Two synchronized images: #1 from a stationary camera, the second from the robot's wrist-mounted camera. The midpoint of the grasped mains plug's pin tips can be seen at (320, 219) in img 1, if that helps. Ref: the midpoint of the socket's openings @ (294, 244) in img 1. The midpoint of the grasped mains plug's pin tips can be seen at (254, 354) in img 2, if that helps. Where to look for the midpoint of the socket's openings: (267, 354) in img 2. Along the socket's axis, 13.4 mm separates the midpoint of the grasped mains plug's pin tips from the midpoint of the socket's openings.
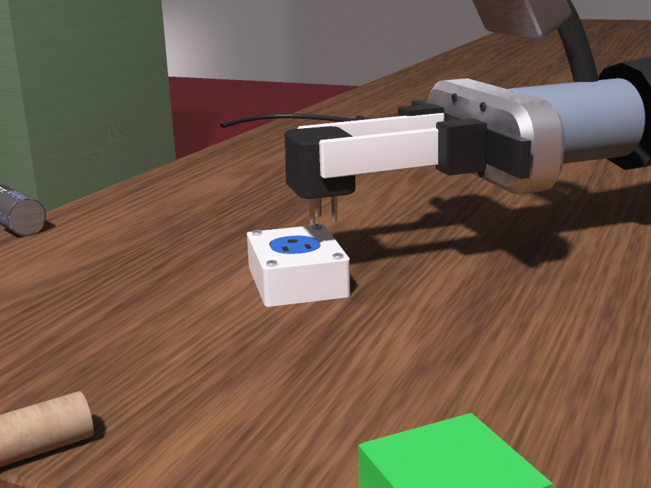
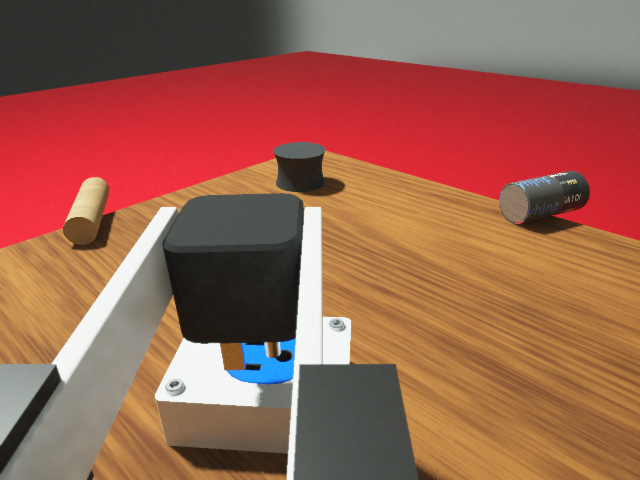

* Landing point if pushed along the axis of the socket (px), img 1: (321, 241)
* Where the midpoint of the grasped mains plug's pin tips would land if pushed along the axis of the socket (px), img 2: (257, 385)
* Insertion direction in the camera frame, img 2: [0.01, 0.88, 0.48]
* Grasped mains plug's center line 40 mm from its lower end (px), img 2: (240, 243)
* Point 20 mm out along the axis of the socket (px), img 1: (293, 210)
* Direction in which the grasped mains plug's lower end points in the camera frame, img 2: [0.03, 0.87, 0.49]
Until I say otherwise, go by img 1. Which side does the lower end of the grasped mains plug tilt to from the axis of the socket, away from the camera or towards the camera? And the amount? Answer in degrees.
Away, 0.8 degrees
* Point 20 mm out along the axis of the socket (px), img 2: (263, 309)
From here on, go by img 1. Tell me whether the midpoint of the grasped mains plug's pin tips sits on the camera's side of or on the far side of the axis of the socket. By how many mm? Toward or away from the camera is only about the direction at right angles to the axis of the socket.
Far side, 2.5 mm
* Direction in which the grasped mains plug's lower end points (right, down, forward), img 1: [0.01, 0.93, 0.36]
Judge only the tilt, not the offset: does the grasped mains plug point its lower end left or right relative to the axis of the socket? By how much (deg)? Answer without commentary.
Left, 0.9 degrees
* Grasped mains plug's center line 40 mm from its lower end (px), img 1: (319, 148)
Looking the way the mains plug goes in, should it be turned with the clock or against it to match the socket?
With it
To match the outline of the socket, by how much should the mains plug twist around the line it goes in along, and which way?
Clockwise, 4.9°.
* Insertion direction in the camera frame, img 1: [0.03, 0.94, 0.34]
